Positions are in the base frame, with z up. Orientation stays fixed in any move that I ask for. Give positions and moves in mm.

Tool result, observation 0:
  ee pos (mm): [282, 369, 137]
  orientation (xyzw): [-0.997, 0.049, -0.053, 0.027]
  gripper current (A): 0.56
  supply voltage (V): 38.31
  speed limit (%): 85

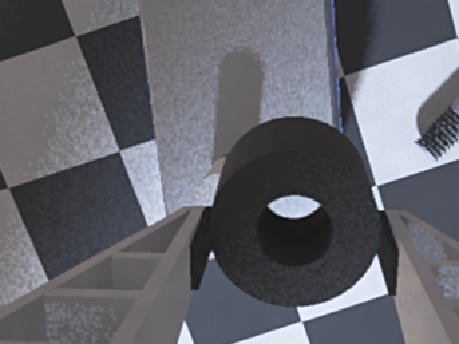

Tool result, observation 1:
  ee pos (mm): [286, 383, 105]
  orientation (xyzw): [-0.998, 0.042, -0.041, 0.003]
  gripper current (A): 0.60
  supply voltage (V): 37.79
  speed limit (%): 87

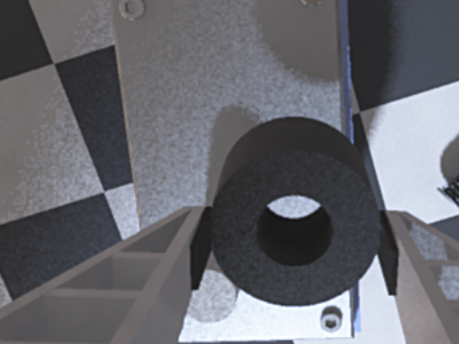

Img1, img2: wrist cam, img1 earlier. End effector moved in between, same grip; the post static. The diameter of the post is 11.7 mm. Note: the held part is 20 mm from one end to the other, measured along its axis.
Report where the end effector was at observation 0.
[282, 369, 137]
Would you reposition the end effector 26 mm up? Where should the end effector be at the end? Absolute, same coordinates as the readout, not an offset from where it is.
[286, 383, 131]
